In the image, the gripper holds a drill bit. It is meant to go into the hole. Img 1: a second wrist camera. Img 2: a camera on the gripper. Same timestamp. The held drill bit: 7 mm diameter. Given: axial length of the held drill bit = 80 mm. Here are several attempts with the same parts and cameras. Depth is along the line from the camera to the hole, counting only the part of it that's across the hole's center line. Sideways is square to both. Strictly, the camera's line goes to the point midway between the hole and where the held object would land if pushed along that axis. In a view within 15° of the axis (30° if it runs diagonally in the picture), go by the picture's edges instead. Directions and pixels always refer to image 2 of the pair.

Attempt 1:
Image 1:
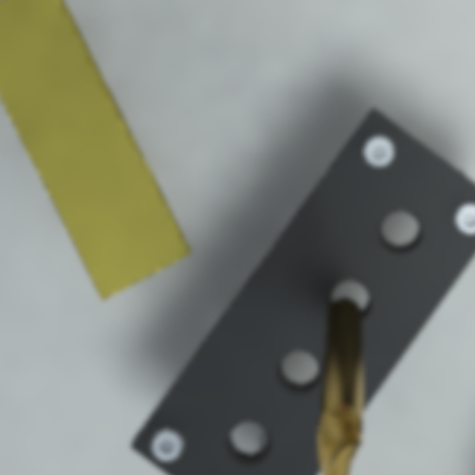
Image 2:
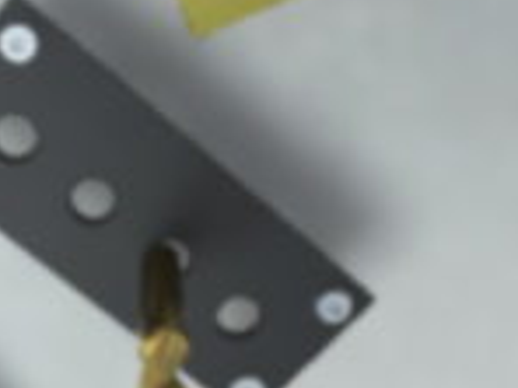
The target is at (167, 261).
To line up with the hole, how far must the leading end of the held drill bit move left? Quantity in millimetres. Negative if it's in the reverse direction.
-1
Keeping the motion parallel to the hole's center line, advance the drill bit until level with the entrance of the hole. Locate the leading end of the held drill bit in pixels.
(160, 255)

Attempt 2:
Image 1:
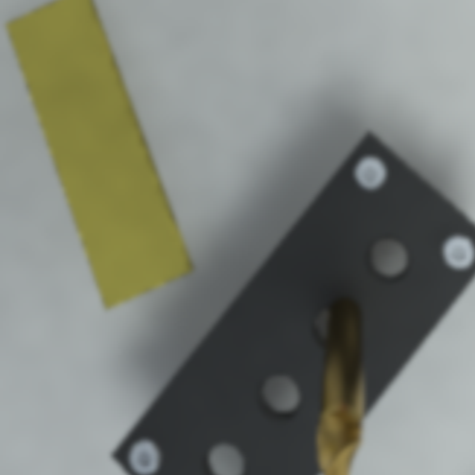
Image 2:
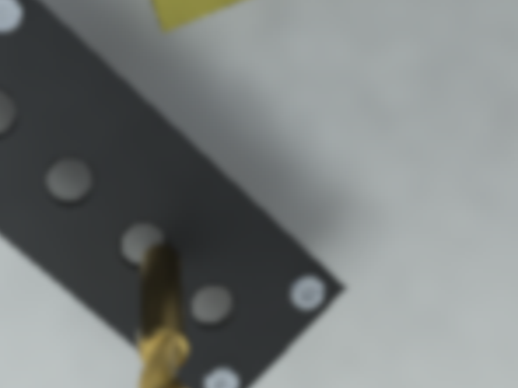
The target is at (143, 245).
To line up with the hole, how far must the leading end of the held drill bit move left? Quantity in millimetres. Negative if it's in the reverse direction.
1
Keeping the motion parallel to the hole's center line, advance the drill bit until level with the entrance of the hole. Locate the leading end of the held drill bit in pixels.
(160, 259)

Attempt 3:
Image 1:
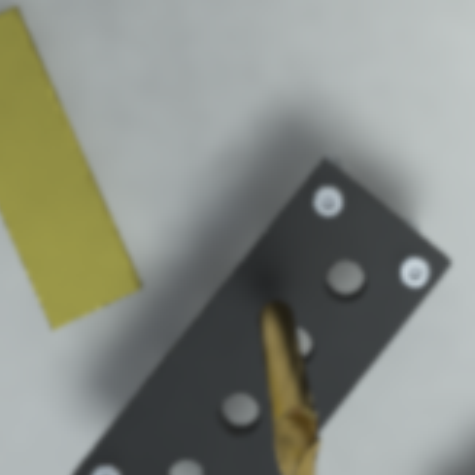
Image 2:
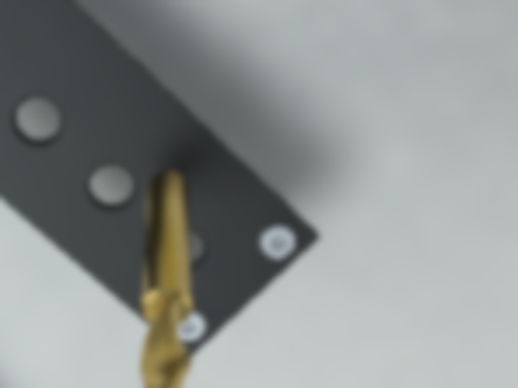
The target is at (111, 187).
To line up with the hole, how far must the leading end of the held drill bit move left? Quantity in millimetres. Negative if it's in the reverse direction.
9
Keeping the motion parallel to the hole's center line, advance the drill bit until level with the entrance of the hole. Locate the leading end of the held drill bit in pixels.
(166, 176)
